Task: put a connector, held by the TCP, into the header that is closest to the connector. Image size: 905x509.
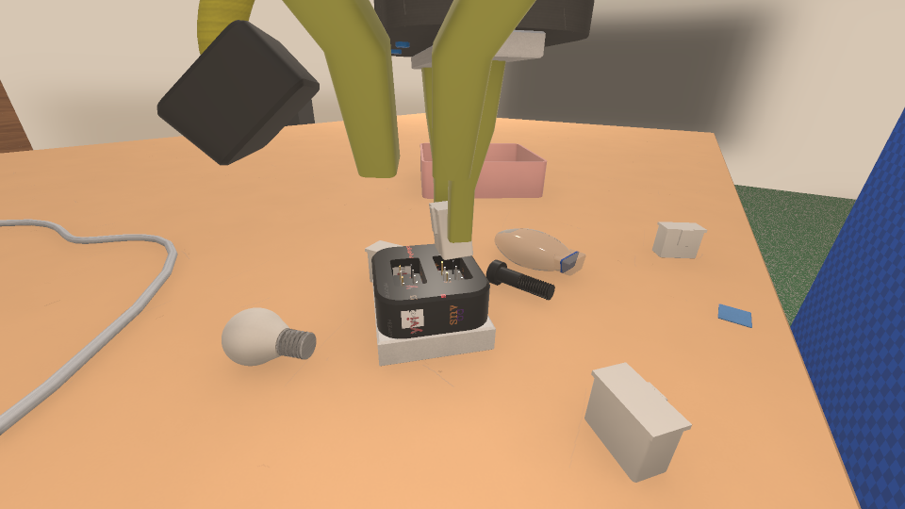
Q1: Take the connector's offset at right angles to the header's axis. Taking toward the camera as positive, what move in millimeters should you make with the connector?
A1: 2.9 mm

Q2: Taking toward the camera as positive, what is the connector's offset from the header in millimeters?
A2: -2.9 mm

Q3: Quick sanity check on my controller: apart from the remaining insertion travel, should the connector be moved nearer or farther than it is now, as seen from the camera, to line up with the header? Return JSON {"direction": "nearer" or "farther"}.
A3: {"direction": "nearer"}

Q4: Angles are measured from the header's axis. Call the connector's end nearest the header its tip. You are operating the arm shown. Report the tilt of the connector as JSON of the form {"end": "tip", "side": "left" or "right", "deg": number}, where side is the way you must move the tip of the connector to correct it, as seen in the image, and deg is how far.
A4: {"end": "tip", "side": "left", "deg": 7}

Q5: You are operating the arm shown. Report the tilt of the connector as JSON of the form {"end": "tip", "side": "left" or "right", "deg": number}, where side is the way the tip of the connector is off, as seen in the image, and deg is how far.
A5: {"end": "tip", "side": "right", "deg": 7}

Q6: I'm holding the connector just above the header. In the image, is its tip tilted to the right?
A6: Yes

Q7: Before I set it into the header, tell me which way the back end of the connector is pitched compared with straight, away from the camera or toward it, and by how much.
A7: Away from the camera by 10°

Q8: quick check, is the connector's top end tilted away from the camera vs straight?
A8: yes
